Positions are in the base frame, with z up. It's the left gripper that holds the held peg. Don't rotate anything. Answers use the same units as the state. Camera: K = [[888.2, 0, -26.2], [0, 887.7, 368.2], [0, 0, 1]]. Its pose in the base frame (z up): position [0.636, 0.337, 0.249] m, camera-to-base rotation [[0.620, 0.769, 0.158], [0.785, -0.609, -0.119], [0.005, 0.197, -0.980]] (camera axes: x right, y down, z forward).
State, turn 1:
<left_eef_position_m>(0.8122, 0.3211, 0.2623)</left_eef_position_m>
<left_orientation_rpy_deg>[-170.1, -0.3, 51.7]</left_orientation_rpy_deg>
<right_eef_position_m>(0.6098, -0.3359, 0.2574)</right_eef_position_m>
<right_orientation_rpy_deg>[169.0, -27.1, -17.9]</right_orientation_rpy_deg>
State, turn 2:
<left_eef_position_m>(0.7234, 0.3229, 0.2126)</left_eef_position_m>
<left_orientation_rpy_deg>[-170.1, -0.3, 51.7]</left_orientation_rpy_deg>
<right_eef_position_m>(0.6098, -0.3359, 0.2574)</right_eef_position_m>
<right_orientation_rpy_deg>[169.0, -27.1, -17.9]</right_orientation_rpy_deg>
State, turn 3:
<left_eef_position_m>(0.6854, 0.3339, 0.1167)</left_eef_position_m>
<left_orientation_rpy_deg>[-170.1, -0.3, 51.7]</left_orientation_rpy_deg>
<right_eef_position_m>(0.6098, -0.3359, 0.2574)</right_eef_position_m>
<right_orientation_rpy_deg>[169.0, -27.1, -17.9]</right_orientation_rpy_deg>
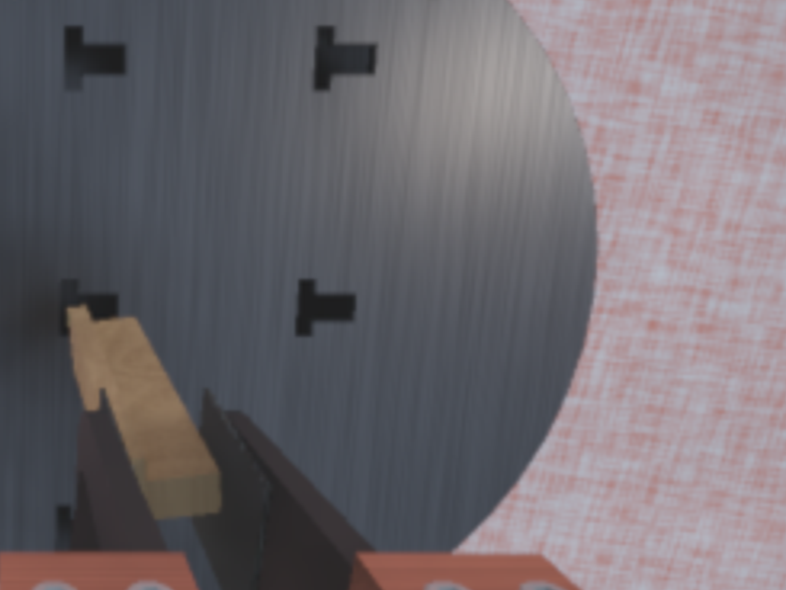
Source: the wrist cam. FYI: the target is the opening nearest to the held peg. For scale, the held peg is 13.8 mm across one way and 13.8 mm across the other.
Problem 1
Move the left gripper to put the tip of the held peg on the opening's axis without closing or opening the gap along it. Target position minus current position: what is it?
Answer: (-0.0014, 0.0018, 0.0000)

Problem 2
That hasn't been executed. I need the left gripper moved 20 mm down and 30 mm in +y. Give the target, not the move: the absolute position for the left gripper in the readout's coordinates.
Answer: (0.6854, 0.3639, 0.0967)

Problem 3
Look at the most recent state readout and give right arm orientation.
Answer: [169.0, -27.1, -17.9]
